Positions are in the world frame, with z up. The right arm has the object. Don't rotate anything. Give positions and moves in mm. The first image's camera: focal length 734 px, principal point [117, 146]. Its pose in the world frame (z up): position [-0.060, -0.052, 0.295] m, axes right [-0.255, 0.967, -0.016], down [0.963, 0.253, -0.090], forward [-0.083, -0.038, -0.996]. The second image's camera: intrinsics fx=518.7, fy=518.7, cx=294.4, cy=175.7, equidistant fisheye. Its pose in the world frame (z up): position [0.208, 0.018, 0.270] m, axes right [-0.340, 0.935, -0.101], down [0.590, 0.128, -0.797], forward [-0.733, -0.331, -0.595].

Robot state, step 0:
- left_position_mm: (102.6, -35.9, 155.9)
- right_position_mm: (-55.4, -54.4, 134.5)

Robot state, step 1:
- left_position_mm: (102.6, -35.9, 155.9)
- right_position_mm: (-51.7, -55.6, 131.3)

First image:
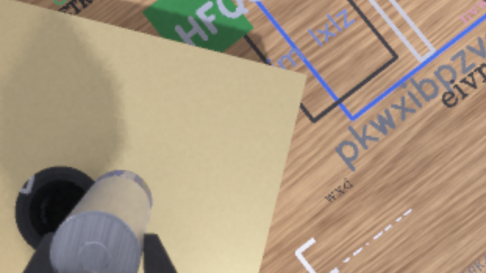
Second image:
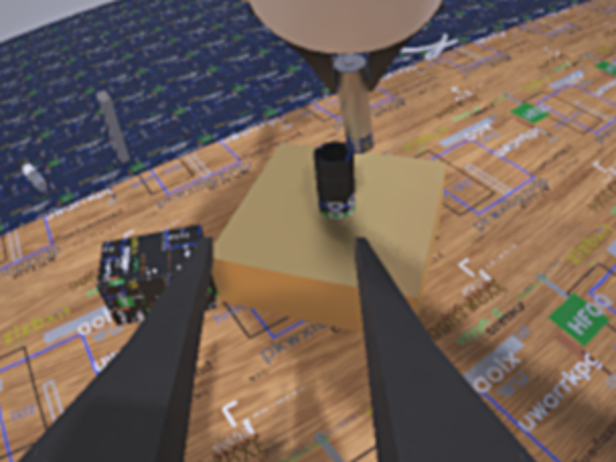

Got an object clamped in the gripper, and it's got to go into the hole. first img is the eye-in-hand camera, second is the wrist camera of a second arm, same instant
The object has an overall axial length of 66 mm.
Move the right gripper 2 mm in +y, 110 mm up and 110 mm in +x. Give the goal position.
(58.3, -53.6, 241.3)
